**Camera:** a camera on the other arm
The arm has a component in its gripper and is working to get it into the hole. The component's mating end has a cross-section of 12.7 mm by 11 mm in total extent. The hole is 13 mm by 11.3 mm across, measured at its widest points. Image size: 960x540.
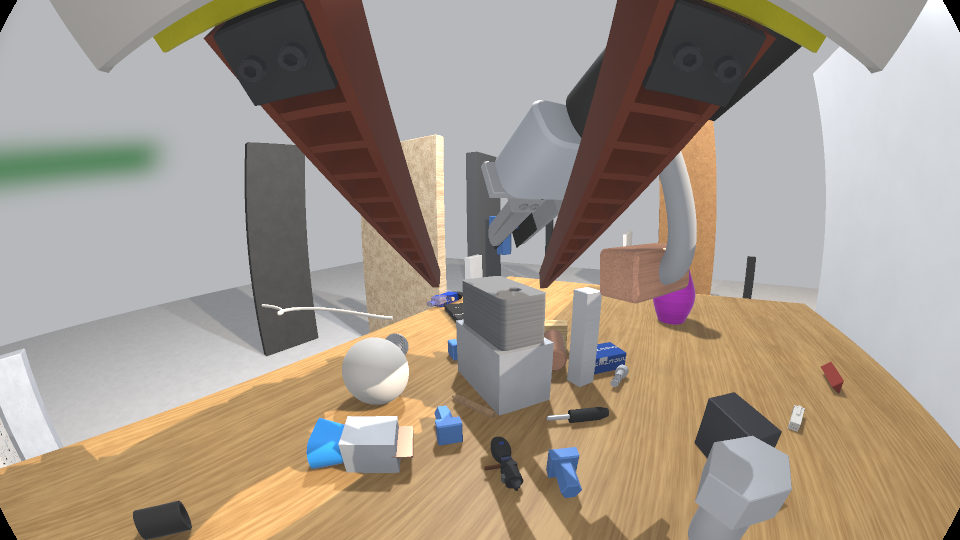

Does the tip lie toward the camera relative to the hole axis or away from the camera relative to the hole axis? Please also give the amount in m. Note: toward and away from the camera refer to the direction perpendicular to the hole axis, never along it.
Can't tell exactly from this view: probably between 0.0020 m toward and 0.0130 m away. A closer look or another angle would help.
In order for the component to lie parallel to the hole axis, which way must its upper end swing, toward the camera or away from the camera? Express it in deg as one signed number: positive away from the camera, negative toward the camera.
-2.1
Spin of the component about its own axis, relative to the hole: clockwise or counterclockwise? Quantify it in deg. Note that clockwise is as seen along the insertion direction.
Unclear from this view: somewhere between 16.0° counterclockwise and 47.0° counterclockwise. A closer look or another angle would help.
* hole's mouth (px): (513, 289)
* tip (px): (504, 254)
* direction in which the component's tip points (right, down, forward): [-0.01, 0.99, 0.14]
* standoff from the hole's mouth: 0.0275 m
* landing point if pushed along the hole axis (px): (504, 286)
